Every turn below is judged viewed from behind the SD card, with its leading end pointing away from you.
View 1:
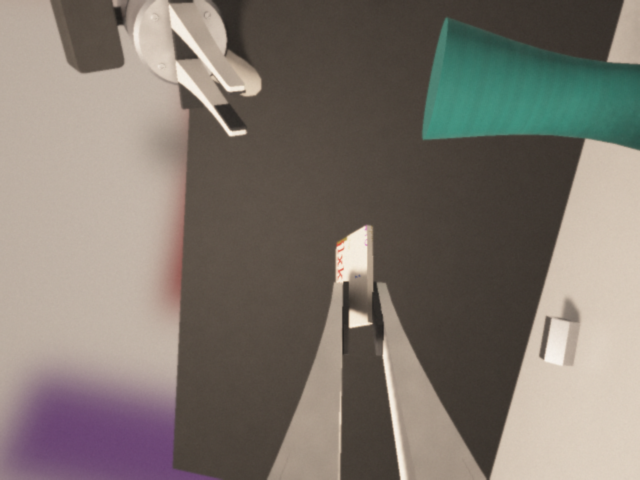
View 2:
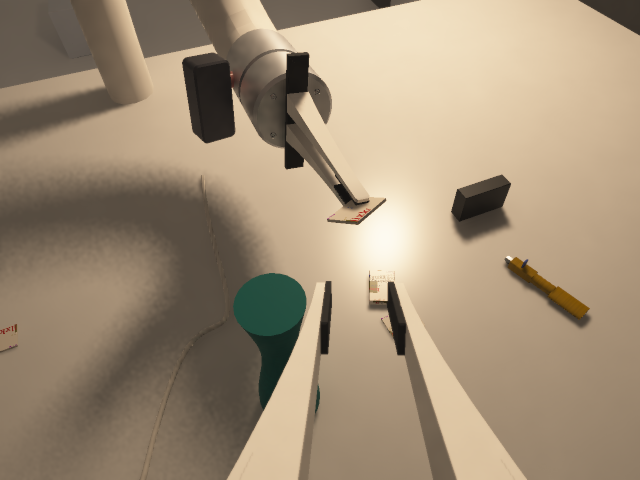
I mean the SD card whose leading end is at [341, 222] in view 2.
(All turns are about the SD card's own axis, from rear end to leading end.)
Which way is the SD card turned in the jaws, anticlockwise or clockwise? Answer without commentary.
Clockwise
